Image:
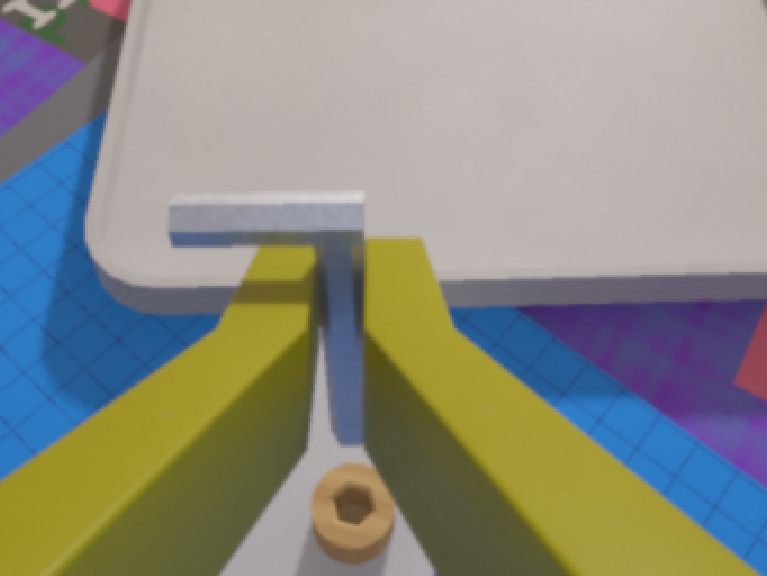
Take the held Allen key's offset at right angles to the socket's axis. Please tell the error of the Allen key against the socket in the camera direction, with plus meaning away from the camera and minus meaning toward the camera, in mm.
-0.7 mm

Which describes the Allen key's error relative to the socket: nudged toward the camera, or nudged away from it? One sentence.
It's nudged toward the camera.

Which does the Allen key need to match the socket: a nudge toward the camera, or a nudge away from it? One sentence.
It needs a nudge away from the camera.

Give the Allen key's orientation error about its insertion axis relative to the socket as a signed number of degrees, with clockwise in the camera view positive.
-15.8°

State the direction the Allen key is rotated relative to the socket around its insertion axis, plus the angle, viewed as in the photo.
counterclockwise, 15.8°

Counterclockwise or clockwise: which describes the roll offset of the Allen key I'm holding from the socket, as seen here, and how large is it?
Counterclockwise, 15.8°.
